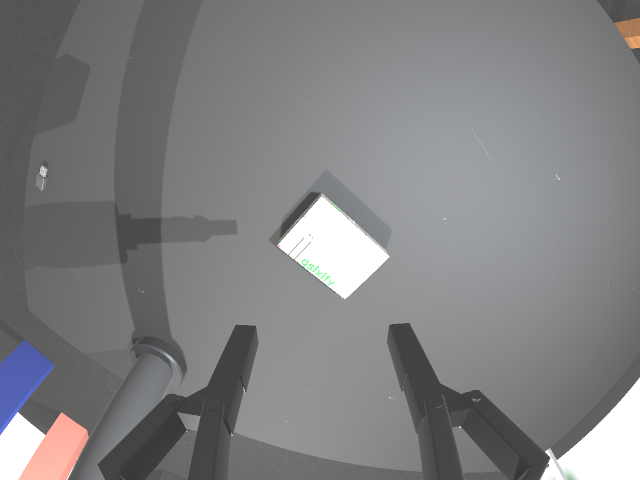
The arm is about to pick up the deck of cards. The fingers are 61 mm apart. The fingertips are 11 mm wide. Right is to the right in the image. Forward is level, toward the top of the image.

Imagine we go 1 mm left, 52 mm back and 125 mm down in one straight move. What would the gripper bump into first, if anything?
Nothing
